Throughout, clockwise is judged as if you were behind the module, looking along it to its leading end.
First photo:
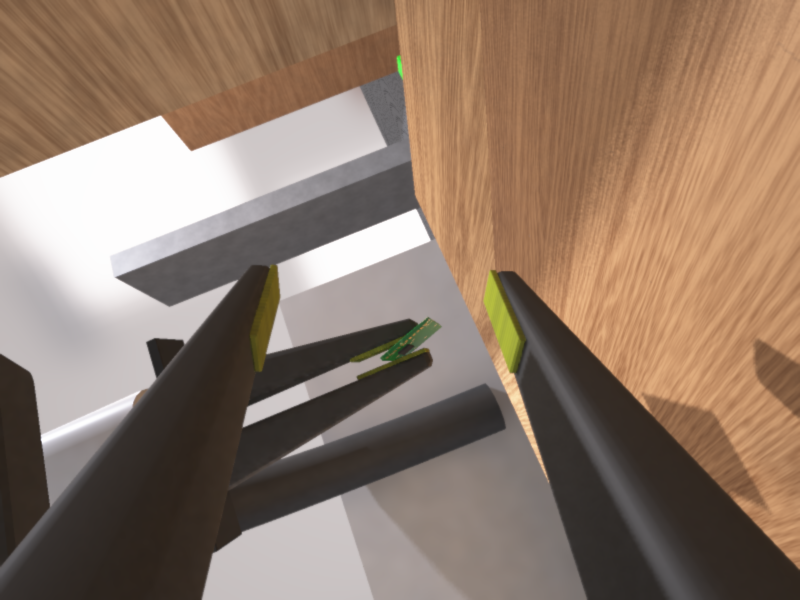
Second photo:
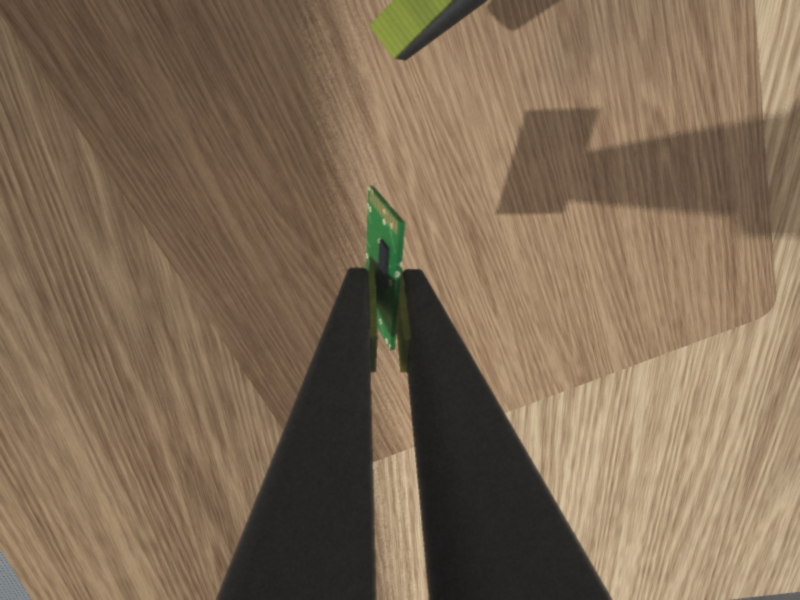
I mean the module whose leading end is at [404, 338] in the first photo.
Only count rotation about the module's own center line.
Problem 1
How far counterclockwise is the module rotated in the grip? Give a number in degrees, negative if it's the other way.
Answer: -17
